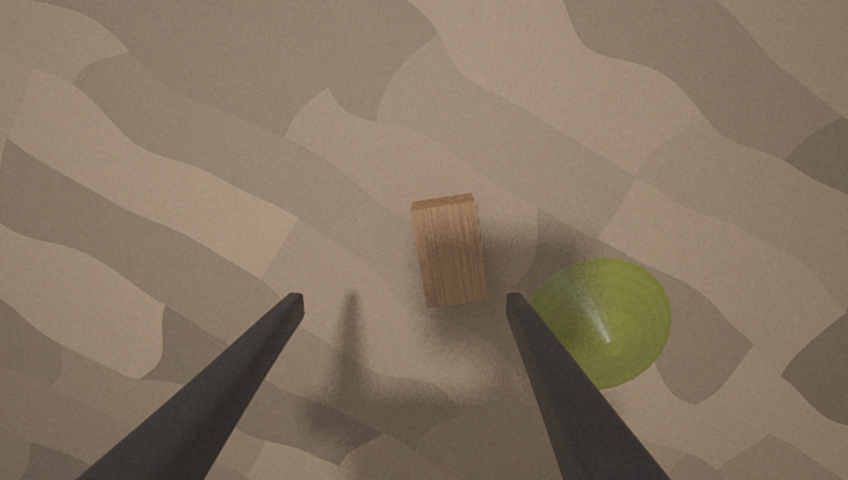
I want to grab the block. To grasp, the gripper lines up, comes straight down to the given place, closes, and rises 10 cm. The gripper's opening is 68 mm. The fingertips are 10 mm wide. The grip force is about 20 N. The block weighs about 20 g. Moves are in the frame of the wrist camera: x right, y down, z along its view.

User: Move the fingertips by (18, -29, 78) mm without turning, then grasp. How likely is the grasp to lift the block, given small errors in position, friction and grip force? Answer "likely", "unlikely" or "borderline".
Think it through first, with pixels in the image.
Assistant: Open fingertips: (380, 225) and (513, 224)
Their height above the table: 4 mm
Way in: clear.
The fingers overlap it by 18 mm from their tips.
Width at the pads: 31 mm
Once gripped, the pads press on it about 10° from head-on.
Weight: about 20 g
Center of mass: (449, 249), 11 mm horizontally from the middle of where it's gripped
The pads can hold that.
Answer: likely
